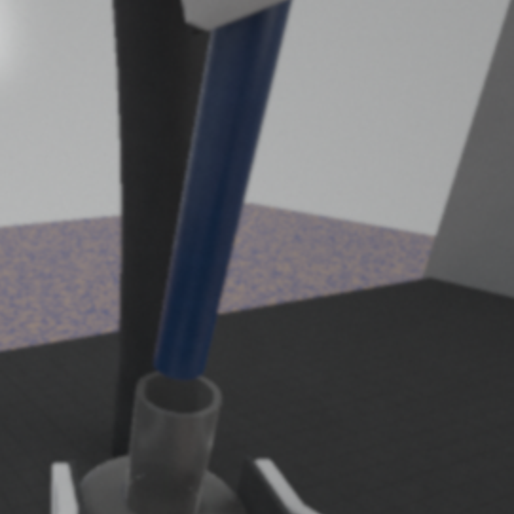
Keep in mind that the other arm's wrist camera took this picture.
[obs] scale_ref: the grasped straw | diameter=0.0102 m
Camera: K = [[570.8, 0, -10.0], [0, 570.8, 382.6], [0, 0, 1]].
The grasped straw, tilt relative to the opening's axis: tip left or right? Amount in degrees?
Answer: 2° left
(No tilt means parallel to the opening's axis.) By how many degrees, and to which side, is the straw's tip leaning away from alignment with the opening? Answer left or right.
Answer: 2 degrees, left
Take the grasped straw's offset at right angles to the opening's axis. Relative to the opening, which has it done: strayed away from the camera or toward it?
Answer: away
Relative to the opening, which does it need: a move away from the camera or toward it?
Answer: toward
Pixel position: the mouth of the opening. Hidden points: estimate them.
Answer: [178, 392]
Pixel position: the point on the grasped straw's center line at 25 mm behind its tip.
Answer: [201, 253]
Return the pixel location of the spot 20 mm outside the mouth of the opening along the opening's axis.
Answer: [192, 305]
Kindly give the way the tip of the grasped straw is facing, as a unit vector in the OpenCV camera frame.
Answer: [0.02, 0.81, 0.58]
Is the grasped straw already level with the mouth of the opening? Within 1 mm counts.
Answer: No
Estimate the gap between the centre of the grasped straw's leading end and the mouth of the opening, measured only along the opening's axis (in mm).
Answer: 3.2
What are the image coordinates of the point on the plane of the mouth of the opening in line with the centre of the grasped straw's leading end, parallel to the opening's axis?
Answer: [176, 378]
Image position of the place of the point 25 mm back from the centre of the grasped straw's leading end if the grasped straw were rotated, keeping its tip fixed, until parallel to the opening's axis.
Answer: [196, 252]
